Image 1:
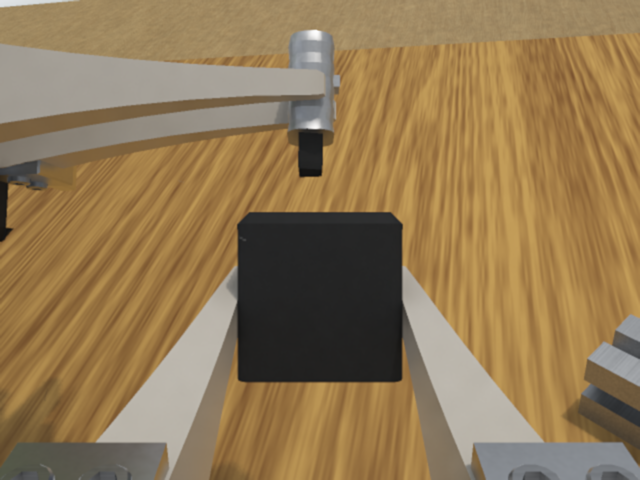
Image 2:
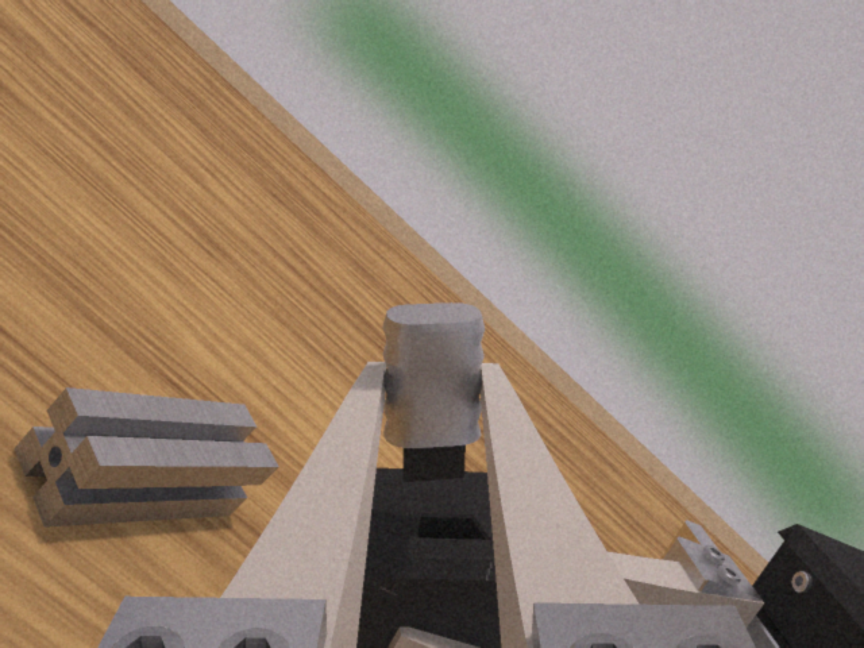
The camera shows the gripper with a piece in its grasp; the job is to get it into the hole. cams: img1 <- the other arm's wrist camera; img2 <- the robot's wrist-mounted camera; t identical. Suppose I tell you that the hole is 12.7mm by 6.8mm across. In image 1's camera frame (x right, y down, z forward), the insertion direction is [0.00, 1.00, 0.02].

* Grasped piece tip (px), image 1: [310, 173]
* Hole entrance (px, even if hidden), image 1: [297, 213]
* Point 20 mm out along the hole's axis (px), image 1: [297, 122]
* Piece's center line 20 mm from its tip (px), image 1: [311, 88]
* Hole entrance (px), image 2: [449, 526]
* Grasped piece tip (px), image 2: [431, 472]
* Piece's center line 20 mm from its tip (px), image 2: [433, 370]
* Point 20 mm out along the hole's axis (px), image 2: [465, 427]
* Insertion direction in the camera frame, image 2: [-0.13, 0.93, 0.34]
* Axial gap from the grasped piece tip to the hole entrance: 9.2 mm
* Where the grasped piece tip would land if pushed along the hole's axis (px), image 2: [425, 516]
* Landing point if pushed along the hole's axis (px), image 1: [310, 213]
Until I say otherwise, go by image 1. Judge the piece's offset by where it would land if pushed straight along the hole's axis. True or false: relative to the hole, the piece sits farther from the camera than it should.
True
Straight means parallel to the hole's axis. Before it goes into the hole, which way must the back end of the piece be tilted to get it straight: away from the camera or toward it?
The back end must be tilted 7° toward the camera.
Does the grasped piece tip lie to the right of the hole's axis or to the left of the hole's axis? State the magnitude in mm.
2.8 mm right
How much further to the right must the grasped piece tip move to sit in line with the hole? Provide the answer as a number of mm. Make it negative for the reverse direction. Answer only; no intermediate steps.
-2.8
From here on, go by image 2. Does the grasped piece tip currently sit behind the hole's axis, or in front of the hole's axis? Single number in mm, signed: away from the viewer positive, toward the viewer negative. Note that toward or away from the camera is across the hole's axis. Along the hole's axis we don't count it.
1.7
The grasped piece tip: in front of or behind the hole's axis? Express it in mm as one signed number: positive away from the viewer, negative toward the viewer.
1.7
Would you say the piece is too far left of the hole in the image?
Yes
